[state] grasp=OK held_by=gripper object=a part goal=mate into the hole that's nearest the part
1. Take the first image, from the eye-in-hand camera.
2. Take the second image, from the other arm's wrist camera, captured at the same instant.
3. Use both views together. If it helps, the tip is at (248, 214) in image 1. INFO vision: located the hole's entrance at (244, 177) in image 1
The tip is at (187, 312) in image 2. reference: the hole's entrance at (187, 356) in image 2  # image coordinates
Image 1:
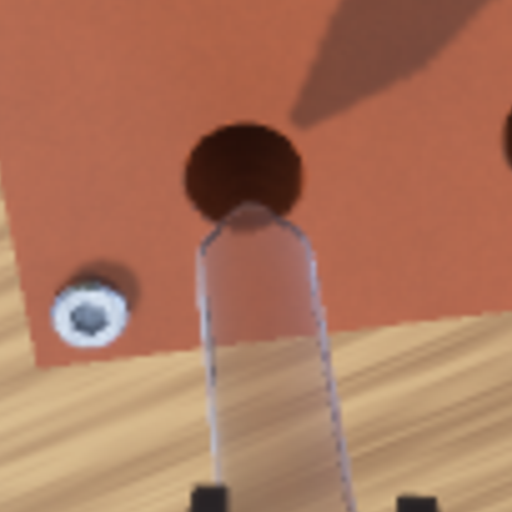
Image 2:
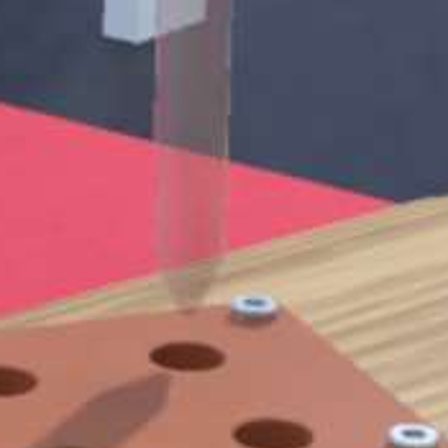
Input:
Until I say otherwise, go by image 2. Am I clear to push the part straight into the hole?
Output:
Yes. It's lined up and straight, so guide it straight in.
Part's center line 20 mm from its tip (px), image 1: (264, 341)
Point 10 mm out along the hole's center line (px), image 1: (248, 237)
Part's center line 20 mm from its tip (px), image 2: (190, 168)
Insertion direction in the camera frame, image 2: [-0.04, 0.92, 0.40]
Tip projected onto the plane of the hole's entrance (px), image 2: (185, 356)
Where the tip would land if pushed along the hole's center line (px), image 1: (246, 178)

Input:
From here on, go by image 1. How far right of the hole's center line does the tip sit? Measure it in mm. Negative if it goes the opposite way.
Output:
0.1
